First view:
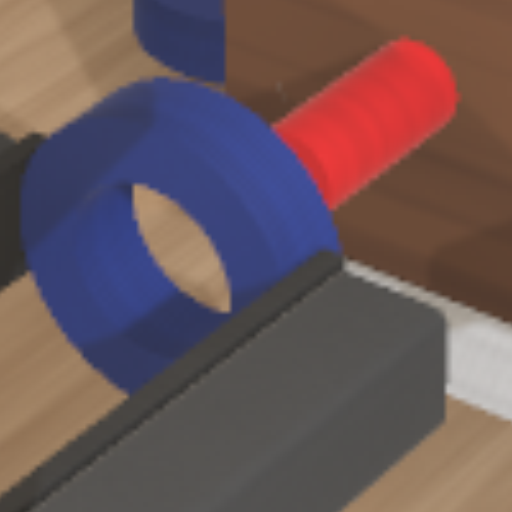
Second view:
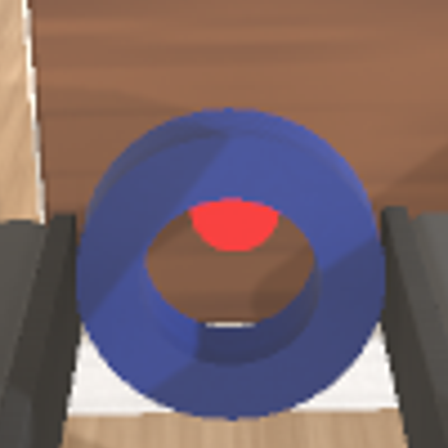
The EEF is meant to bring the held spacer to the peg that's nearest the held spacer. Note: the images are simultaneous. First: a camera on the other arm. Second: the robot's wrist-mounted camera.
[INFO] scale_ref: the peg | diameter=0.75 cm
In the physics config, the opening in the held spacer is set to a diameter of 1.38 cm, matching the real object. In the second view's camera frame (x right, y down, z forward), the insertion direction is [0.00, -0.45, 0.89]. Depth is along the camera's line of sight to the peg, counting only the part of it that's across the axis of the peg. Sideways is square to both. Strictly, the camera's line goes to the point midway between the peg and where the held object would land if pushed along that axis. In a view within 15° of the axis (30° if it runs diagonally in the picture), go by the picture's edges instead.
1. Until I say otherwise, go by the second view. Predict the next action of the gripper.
It's lined up and straight, so push it straight on.
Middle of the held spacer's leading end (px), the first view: (210, 227)
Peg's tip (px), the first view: (288, 178)
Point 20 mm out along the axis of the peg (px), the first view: (117, 304)
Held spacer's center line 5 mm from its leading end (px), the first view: (167, 259)
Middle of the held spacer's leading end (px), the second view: (229, 249)
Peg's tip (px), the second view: (235, 210)
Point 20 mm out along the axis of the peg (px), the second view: (238, 310)
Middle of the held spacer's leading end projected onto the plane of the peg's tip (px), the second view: (228, 210)
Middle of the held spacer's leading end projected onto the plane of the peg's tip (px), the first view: (282, 174)
